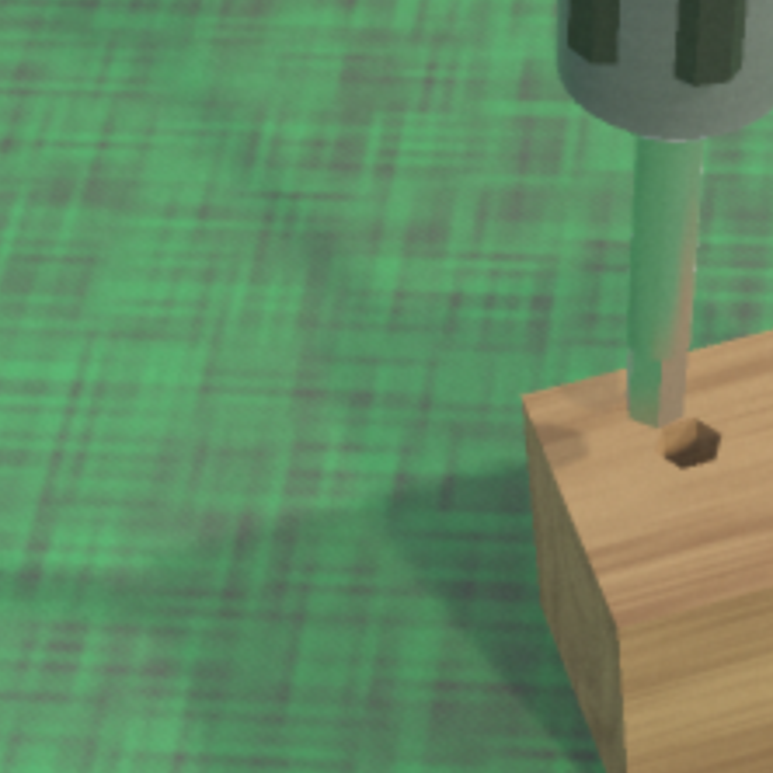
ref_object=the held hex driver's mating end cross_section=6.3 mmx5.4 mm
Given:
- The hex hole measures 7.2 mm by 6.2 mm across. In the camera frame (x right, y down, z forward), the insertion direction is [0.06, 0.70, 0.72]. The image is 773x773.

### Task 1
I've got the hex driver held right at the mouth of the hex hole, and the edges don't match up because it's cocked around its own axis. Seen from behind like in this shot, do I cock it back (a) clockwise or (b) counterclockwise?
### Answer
a

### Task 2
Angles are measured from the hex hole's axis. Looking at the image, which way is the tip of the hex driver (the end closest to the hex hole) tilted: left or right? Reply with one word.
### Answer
left

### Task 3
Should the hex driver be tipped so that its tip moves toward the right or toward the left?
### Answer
Its tip should move toward the right.

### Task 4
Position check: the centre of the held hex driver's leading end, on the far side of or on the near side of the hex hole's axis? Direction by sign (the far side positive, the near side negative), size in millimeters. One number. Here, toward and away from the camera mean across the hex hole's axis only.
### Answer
-1.8
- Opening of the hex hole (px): (688, 443)
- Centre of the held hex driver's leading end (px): (654, 408)
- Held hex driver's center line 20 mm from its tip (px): (662, 263)
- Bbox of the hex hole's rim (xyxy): [656, 418, 721, 468]
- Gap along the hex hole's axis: 7.3 mm
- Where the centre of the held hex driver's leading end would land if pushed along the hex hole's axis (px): (656, 457)
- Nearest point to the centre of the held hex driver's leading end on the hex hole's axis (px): (687, 394)
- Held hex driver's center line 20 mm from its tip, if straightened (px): (647, 265)
